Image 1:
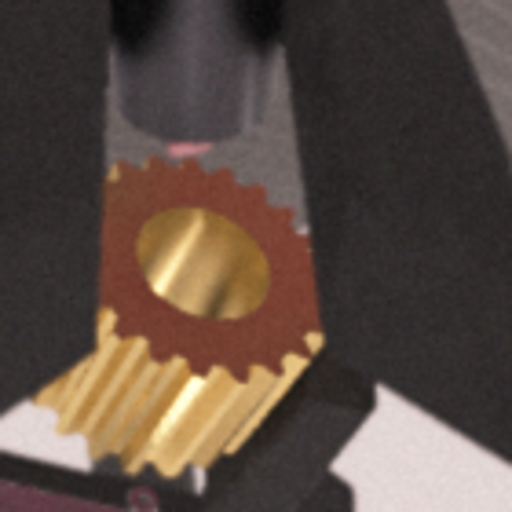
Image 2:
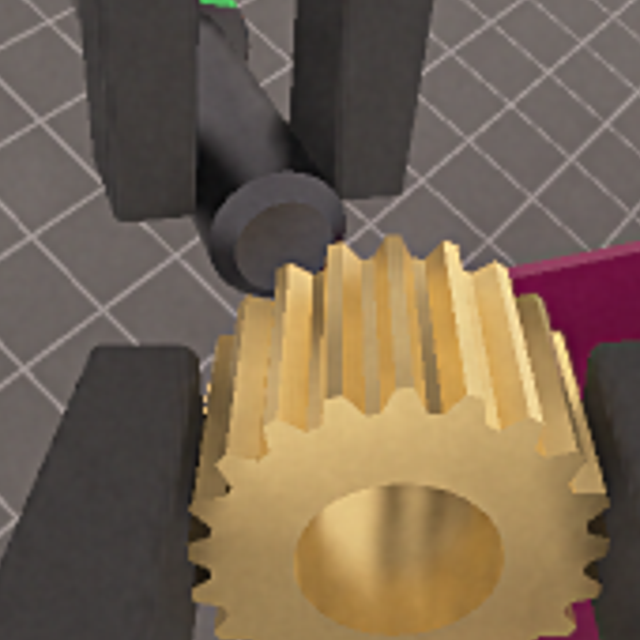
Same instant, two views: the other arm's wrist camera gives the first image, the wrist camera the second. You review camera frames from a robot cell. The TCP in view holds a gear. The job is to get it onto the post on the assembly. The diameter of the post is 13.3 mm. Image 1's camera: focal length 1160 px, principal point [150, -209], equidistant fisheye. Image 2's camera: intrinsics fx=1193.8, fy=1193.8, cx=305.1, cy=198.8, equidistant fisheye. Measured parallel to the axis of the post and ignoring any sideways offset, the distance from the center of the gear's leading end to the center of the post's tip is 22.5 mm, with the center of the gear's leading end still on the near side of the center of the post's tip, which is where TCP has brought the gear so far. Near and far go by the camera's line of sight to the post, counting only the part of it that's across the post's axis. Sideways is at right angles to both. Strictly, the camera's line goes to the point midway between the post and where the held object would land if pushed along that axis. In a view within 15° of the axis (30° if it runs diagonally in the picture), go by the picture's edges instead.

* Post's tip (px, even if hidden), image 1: [193, 102]
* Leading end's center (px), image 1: [204, 261]
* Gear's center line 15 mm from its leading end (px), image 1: [152, 344]
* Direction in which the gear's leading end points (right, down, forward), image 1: [0.33, -0.83, -0.44]
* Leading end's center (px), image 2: [389, 396]
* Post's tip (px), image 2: [284, 247]
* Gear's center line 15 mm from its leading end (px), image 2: [397, 526]
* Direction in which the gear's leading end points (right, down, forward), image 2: [0.03, -0.44, 0.90]
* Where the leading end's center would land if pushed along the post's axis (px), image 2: [302, 249]
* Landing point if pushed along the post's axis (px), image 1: [214, 98]
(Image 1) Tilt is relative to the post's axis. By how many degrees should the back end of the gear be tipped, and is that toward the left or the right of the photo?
18.9°, toward the right.
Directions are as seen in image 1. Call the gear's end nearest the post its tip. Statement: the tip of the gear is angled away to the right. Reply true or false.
true
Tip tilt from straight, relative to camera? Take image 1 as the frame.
3.4° away from the camera.
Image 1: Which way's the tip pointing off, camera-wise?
Away from the camera.
